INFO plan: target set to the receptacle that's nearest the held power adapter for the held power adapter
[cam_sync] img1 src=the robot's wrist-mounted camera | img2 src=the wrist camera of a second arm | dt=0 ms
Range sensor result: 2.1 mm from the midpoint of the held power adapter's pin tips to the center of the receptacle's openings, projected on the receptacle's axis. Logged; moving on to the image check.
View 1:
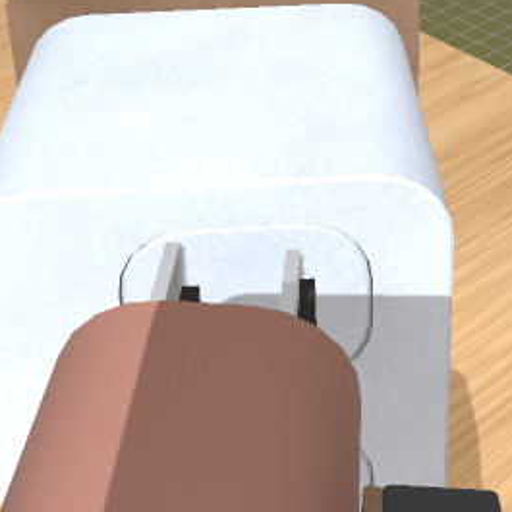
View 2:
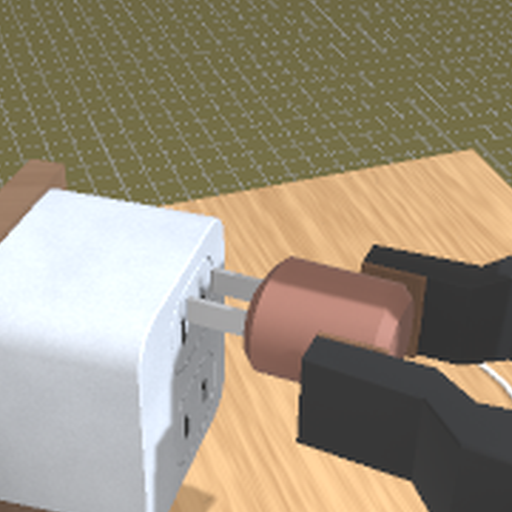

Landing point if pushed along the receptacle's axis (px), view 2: [190, 291]
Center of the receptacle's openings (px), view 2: [193, 314]
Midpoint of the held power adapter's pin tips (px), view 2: [199, 293]

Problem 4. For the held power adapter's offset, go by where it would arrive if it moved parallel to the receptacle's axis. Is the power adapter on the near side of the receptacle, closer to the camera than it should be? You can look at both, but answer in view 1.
Yes

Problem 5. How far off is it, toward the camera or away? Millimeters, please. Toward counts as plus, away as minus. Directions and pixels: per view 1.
+7.4 mm

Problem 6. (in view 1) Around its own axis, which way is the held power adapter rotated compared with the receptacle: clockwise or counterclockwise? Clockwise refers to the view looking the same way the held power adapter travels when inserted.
Clockwise
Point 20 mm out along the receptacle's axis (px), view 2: [275, 329]
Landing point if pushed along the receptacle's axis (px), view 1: [234, 254]
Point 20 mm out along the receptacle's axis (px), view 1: [246, 457]

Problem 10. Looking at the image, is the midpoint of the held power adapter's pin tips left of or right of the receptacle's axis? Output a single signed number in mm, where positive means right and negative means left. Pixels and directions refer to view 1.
-1.6
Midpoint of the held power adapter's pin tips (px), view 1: [233, 267]
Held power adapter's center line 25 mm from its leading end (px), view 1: [196, 463]

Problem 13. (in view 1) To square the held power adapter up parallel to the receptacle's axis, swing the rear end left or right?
Right

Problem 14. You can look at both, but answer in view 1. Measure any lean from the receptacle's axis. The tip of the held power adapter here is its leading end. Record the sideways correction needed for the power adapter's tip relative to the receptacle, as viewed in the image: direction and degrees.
Left, 6.1°
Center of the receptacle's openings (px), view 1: [247, 308]

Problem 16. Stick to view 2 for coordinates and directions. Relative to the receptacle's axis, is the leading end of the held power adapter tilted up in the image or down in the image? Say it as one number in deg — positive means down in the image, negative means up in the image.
-3.8

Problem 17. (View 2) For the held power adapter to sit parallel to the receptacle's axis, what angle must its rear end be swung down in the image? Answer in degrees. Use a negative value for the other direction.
-3.8

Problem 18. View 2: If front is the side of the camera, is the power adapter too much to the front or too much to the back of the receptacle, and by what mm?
Too much to the front, 5.7 mm.

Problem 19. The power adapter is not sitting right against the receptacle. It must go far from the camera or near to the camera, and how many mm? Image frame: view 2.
Far from the camera, by 5.7 mm.

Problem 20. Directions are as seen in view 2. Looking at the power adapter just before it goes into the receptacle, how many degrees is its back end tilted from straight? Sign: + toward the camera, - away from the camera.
+4.7°

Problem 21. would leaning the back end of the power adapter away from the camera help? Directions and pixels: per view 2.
yes
